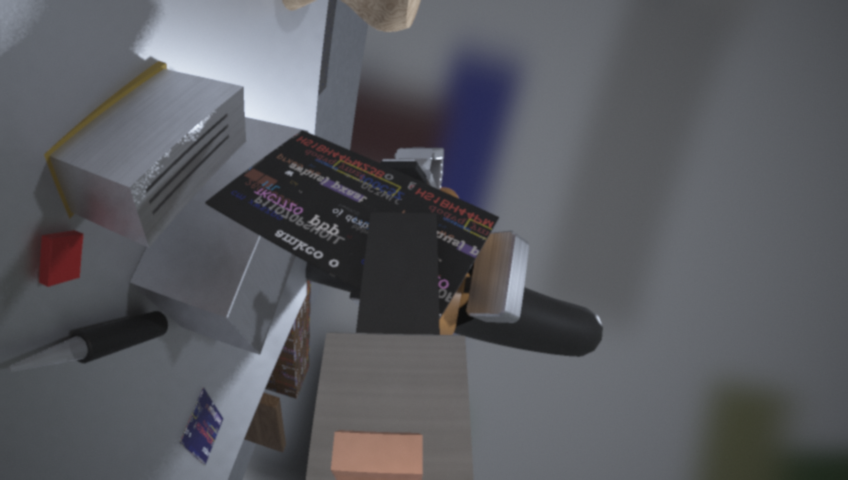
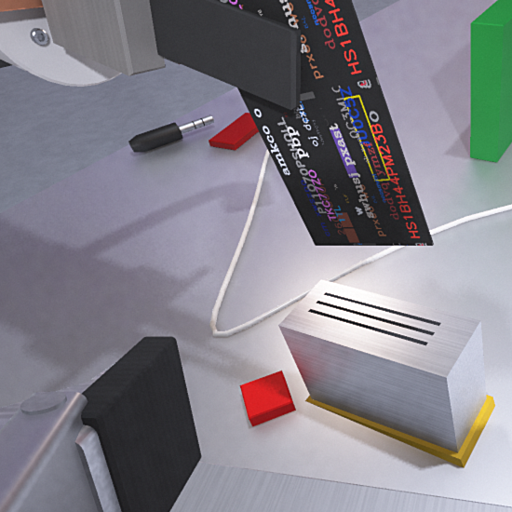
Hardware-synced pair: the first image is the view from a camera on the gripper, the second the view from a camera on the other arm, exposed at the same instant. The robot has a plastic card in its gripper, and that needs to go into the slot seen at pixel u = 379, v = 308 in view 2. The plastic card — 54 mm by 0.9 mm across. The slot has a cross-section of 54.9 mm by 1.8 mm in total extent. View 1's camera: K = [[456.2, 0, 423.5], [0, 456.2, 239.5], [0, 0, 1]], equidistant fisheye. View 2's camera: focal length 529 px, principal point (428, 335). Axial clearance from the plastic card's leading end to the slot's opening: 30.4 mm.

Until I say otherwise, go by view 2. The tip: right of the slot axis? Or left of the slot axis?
Right
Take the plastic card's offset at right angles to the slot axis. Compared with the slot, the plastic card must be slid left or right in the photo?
Left
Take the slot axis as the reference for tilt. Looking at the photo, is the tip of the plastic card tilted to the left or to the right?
To the right.
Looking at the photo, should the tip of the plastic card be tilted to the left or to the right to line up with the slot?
To the left.
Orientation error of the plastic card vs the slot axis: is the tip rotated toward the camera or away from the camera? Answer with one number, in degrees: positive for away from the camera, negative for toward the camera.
-9
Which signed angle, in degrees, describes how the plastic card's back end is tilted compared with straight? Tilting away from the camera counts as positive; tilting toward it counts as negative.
+9°
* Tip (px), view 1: (257, 162)
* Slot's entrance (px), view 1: (189, 148)
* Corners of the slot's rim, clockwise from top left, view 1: (146, 188), (226, 113), (226, 116), (147, 192)
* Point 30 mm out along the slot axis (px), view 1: (253, 168)
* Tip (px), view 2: (370, 245)
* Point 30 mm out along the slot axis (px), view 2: (363, 247)
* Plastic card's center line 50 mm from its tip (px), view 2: (311, 105)
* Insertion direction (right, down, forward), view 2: [0.12, 0.70, 0.70]
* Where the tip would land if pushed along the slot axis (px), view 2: (385, 307)
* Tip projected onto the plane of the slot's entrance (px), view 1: (192, 143)
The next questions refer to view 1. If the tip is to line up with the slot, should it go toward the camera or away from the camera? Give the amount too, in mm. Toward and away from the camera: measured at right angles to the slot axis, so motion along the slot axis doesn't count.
Toward, 0.7 mm
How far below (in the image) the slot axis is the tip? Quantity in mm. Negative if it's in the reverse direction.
-2.3
